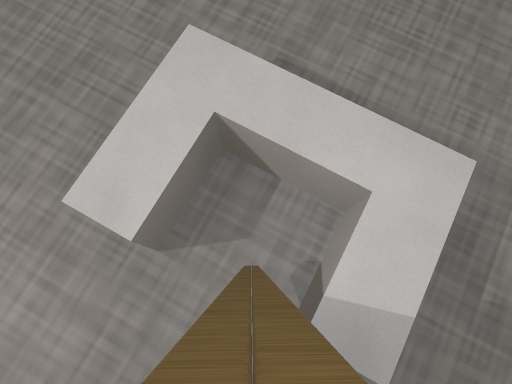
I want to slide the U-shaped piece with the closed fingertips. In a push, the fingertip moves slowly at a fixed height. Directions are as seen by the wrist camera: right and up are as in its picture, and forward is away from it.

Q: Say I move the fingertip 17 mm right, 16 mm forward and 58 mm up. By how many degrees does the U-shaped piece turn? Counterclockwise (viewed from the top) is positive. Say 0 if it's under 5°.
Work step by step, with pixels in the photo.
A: The push goes from (251, 273) to (295, 111).
In the photo, it goes mostly up.
The center of mass is at (279, 178).
The push's line passes through the center of mass.
Pushing up, through the center of mass, slides it with almost no turn.
Answer: 0
